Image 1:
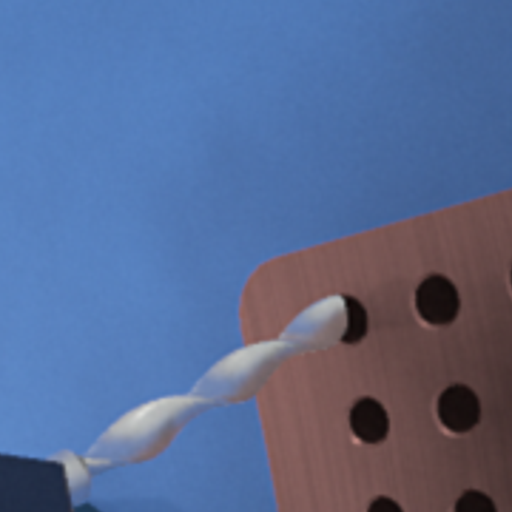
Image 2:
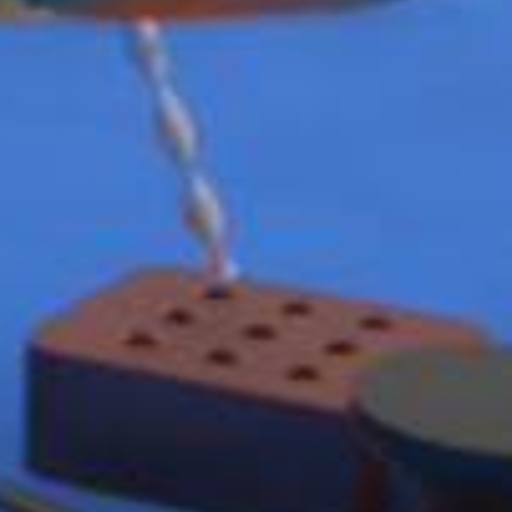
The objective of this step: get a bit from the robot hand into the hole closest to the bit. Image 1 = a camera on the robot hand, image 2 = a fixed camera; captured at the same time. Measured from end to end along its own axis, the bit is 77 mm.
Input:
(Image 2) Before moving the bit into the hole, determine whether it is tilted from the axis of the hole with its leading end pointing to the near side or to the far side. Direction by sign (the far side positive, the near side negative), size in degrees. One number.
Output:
5
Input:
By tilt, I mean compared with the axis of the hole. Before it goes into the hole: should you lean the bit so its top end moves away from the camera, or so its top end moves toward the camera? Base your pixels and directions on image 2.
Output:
away
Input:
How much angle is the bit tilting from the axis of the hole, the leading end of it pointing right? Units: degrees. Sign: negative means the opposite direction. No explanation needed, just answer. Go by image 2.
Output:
20
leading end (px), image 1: [339, 315]
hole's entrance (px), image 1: [345, 321]
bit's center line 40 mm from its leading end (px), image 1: [98, 460]
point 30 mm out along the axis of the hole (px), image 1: [208, 362]
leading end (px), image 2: [223, 279]
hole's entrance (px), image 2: [217, 292]
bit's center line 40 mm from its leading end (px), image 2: [146, 58]
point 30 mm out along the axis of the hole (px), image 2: [224, 114]
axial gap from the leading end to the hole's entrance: 2.0 mm
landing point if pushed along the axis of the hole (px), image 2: [222, 291]
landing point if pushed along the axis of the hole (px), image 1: [346, 313]
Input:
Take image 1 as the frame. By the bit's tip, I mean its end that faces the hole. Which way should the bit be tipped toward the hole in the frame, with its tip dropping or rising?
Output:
dropping
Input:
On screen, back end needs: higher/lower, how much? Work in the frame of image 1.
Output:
Higher, 12°
